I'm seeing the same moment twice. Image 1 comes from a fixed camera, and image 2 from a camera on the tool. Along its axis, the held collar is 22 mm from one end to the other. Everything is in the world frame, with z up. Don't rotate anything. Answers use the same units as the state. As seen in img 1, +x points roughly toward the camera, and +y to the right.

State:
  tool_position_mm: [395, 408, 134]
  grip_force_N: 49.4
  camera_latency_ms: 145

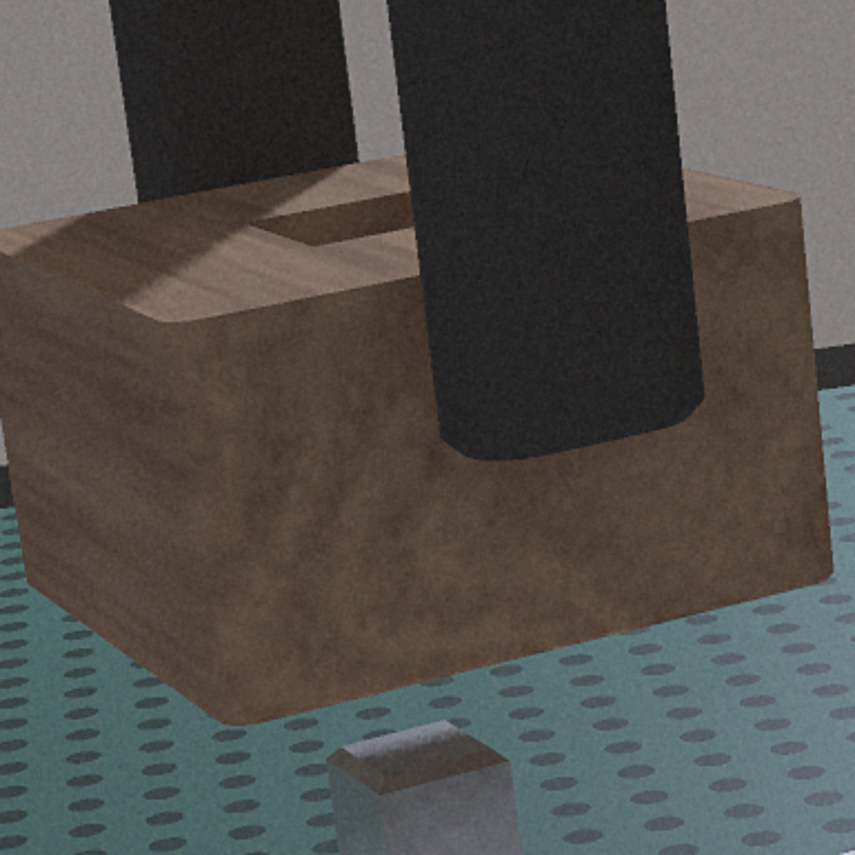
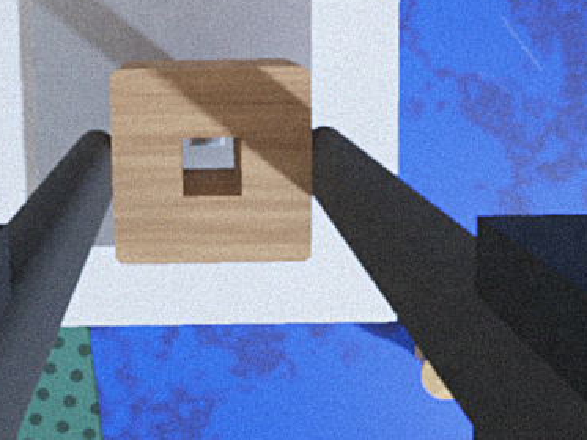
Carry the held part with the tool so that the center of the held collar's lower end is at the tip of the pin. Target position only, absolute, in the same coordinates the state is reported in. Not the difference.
[396, 407, 124]

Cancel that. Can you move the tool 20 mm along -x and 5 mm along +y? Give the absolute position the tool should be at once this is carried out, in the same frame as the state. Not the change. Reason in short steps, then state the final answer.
Now at [395, 408, 134]
Move by [-20, 5, 0]
x: 395 - 20 = 375
y: 408 + 5 = 413
z: 134 + 0 = 134
Answer: [375, 413, 134]
